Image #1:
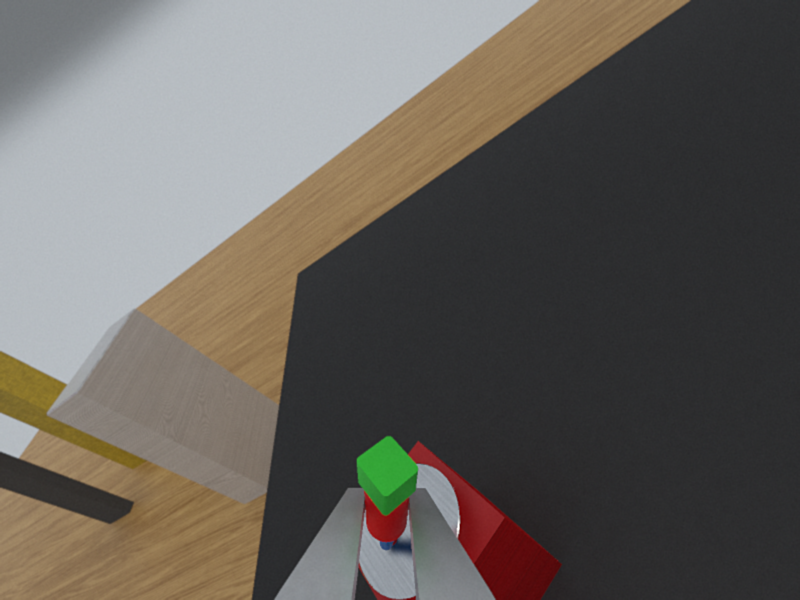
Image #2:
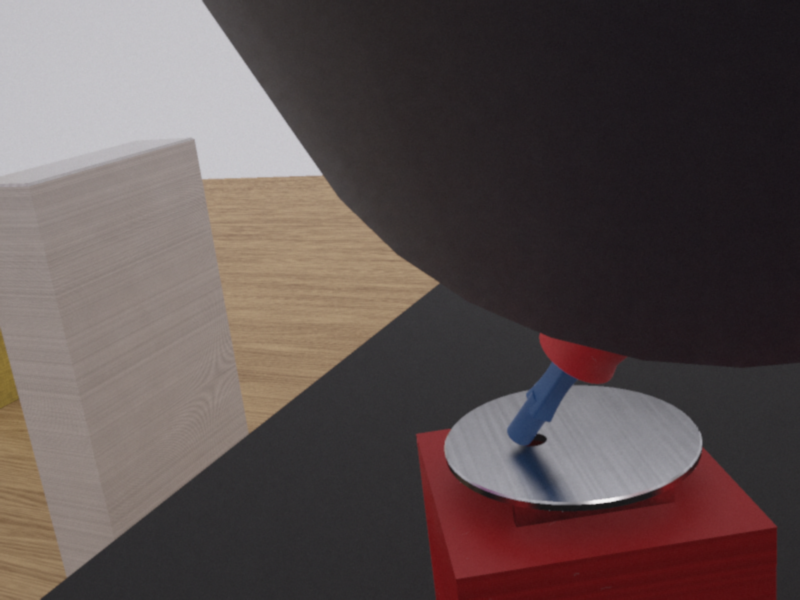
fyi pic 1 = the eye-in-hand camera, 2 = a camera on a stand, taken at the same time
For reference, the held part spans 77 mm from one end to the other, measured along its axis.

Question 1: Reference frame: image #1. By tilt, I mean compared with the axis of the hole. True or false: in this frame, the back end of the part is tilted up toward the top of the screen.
True

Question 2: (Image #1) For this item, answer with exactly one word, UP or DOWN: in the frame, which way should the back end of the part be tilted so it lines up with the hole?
DOWN

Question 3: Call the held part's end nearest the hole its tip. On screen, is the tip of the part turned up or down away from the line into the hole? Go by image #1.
down

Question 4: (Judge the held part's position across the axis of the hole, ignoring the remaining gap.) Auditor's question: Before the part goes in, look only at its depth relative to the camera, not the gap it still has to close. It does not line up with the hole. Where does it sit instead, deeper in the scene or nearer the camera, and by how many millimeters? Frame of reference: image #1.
Deeper in the scene, 1 mm

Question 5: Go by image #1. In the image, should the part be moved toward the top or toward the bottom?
Top

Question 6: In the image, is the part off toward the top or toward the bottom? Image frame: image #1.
Bottom

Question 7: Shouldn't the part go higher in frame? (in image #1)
Yes

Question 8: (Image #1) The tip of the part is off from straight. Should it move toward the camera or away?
toward
